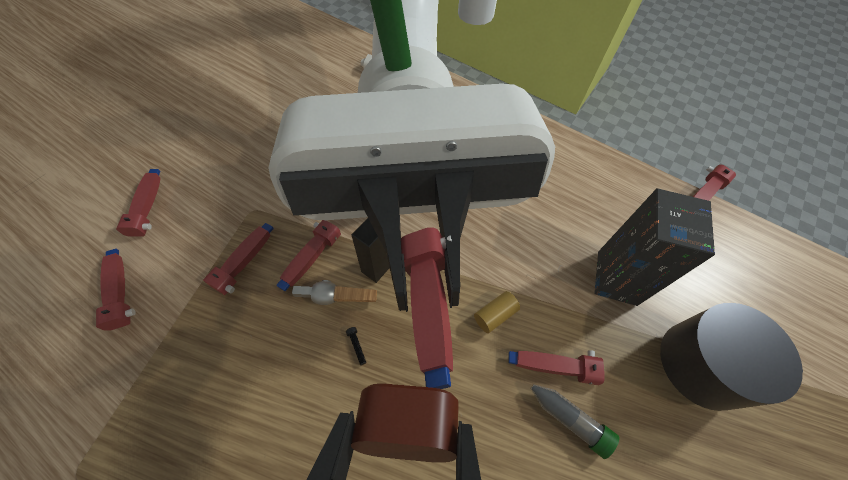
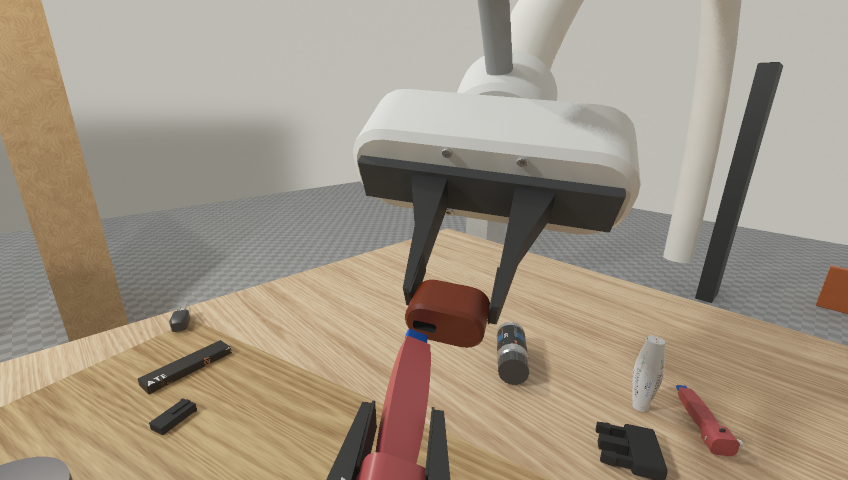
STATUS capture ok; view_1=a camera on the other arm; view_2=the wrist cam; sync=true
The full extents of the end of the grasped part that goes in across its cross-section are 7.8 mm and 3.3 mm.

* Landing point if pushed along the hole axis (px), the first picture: (437, 399)
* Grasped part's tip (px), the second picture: (416, 334)
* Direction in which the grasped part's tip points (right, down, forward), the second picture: [0.11, -0.51, 0.85]

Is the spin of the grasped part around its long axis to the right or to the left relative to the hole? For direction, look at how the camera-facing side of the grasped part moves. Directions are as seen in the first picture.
Left
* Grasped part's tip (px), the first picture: (438, 388)

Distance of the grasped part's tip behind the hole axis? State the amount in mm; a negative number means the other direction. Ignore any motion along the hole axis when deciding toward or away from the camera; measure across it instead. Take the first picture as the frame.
1.1
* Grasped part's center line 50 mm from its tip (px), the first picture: (424, 262)
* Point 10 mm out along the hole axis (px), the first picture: (434, 366)
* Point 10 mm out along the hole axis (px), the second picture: (416, 346)
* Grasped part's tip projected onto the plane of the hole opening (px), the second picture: (419, 327)
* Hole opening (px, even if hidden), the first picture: (432, 398)

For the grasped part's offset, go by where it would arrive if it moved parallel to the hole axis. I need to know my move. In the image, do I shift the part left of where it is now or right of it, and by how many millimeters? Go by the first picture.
Left of it, 1.8 mm

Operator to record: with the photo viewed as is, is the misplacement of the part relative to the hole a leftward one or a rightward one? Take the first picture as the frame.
Rightward

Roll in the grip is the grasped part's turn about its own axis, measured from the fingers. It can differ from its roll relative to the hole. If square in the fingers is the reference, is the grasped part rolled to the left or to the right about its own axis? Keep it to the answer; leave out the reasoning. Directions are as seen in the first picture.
Left
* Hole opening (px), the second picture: (424, 326)
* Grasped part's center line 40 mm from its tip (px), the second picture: (399, 439)
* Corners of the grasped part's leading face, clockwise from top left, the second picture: (408, 327), (428, 335), (425, 341), (405, 333)

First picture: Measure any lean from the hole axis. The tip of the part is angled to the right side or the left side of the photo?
It is angled to the right side.

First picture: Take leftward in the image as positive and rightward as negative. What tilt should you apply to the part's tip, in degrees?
10°

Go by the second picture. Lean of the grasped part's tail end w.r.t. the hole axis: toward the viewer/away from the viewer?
Toward

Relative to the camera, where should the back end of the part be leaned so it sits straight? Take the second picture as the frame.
Away from the camera
